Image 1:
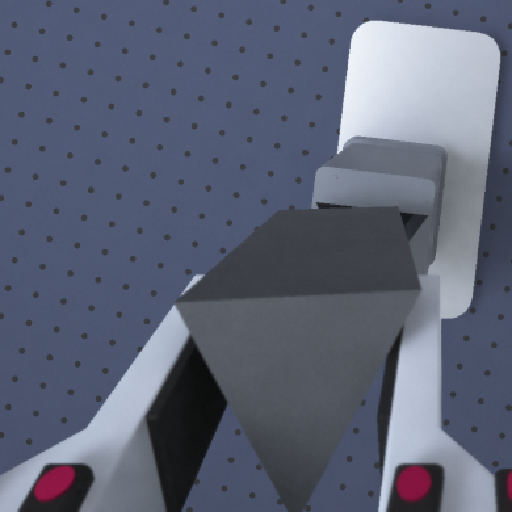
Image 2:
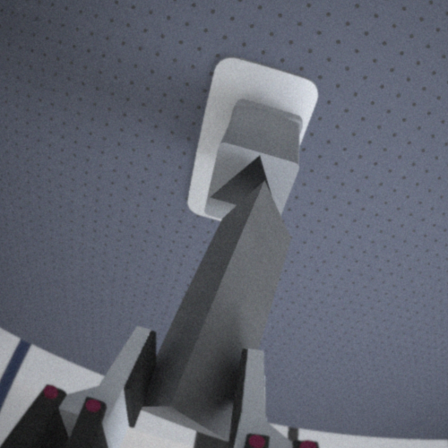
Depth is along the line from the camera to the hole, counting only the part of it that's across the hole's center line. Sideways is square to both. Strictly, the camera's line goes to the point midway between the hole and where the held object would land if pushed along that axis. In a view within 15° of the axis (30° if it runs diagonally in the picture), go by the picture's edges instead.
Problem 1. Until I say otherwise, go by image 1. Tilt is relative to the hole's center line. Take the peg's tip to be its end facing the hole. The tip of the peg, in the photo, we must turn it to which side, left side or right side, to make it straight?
right
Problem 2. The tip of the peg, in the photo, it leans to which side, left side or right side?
left
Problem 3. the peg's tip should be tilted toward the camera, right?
yes
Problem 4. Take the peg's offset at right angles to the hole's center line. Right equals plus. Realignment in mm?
9.0 mm
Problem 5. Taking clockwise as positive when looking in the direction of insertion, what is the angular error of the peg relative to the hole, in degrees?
-6.8°
